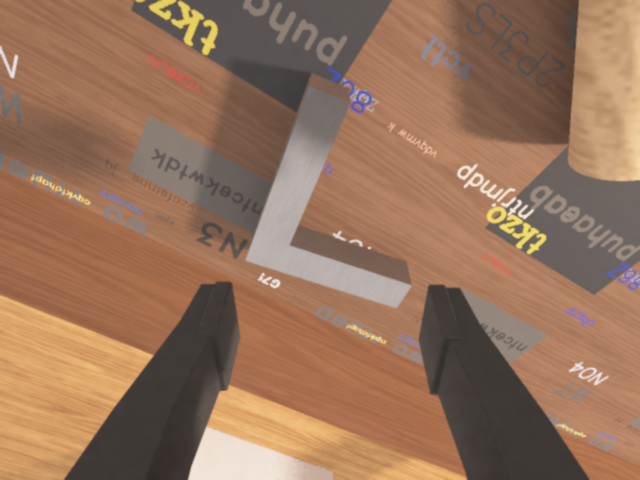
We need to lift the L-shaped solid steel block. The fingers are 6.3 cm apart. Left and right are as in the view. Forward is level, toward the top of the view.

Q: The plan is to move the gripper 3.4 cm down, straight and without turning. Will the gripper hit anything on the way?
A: No

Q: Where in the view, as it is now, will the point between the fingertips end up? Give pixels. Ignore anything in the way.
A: (330, 251)

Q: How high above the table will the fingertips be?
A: 5.0 cm
